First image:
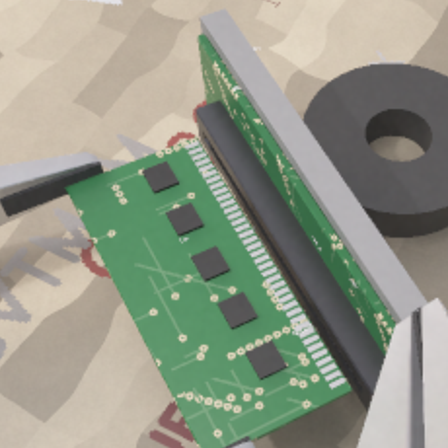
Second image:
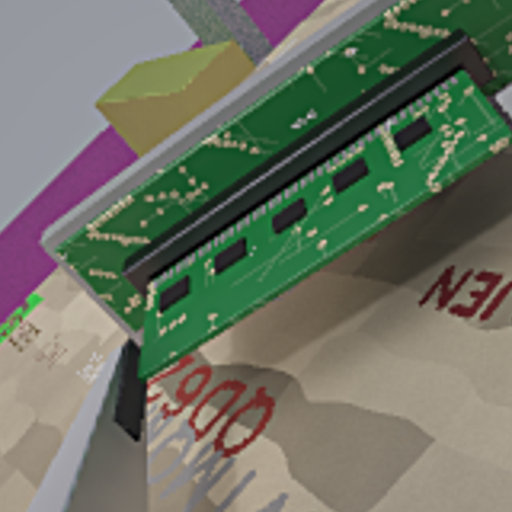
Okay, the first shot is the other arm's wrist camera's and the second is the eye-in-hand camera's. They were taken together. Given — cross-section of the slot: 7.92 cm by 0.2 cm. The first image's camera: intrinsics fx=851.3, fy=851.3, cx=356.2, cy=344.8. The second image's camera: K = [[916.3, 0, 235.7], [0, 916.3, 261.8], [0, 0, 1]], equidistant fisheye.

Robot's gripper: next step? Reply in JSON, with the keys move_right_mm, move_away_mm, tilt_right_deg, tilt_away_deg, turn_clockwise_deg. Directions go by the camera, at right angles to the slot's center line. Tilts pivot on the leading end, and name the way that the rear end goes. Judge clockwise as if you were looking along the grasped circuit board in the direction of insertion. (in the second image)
{"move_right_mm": 0.2, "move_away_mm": 0.1, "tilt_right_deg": 0, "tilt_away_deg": 0, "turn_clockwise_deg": 0}
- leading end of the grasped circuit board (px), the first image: (269, 255)
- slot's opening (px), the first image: (276, 253)
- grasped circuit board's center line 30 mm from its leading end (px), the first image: (149, 307)
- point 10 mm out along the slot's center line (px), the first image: (237, 269)
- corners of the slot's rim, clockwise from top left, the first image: (206, 137), (357, 381), (356, 385), (206, 142)
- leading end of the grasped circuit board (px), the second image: (302, 182)
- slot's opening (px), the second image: (302, 179)
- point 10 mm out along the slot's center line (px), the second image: (306, 200)
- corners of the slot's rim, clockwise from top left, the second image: (154, 275), (456, 69), (461, 77), (160, 281)
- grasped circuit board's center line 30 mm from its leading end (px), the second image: (315, 253)
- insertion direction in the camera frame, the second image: [-0.01, -0.49, 0.87]
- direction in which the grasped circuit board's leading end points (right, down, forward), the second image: [-0.01, -0.49, 0.87]
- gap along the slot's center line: 1.9 mm
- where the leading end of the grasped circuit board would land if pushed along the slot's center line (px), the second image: (301, 178)
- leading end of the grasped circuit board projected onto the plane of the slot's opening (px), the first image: (276, 252)
